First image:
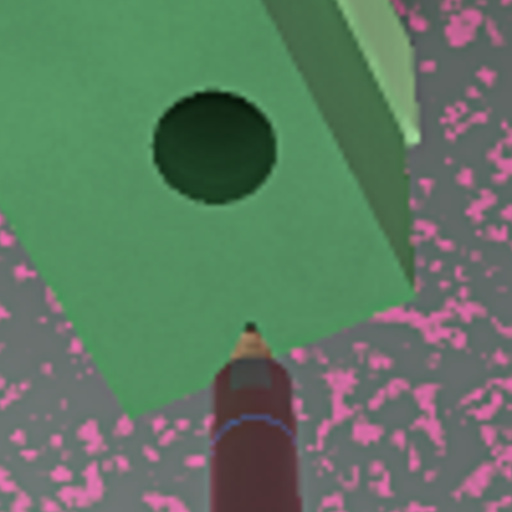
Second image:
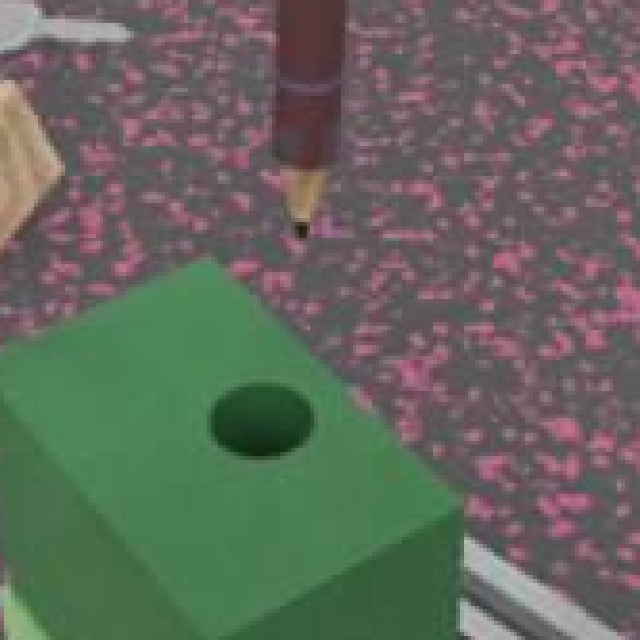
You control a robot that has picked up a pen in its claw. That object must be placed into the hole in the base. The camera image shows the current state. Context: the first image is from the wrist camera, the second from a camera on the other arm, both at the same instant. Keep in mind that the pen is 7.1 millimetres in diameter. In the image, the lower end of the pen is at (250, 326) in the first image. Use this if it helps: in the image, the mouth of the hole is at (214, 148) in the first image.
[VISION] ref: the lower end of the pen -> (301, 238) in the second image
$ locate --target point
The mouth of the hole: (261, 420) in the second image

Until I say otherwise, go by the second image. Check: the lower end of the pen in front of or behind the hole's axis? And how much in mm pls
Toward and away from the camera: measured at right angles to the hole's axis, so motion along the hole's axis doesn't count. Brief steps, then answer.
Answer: The second image: leading end at (301, 238), hole at (261, 420)
The first image: leading end at (250, 326), hole at (214, 148)
Let g be the gap along the axis, d the offset away from the second image's camera, and s the offset to the right in the second image
s ≈ 5.2 mm
In the second image it looks 19.6 mm out along the axis: 0.71 g + 0.71 d - 0.01 s = 19.6
In the first image it looks 15.6 mm out along the axis: 0.41 g - 0.91 d - 0.01 s = 15.6
Solving: g = 30.9 mm, d = -3.3 mm
So: In front, 3.3 mm

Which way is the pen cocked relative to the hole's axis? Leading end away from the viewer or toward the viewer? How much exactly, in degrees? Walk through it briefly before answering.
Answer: If it were straight, the pen would be seen about 50° from end-on
It's seen about 51° from end-on
Its tail end leans 51 - 50 = 1° away from the viewer, so its leading end points toward the viewer
So: Toward, 1°

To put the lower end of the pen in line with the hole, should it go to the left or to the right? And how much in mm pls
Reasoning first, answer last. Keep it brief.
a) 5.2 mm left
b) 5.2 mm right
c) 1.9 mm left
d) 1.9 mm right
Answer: Leading end at (301, 238), hole at (261, 420)
Gap along the axis ≈ 31.1 mm
Pushed straight in, it lands at (305, 438)
Its miss has a component of 43.8 px to the right
Scale that way ≈ 8.36 px/mm
Offset = 43.8 / 8.36 = 5.2 mm
So: a

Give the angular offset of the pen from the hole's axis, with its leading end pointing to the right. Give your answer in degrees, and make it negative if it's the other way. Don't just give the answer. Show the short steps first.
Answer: Leading end at (301, 238)
20 mm back along its center line: (308, 87)
If it were straight, that would be at (298, 88)
The difference has a component of 9.3 px to the right
At about 9.73 px/mm, that's 9.3 / 9.73 = 1.0 mm
Its tail end leans asin(1.0 / 20) = 3° that way, so its leading end points to the left
So: -3
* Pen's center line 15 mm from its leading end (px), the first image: (253, 409)
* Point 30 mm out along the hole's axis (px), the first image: (197, 281)
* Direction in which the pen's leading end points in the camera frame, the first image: [-0.08, -0.44, 0.89]
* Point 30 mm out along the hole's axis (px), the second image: (253, 228)
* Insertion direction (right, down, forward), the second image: [-0.01, 0.77, 0.64]
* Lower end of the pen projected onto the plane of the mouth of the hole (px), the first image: (261, 182)
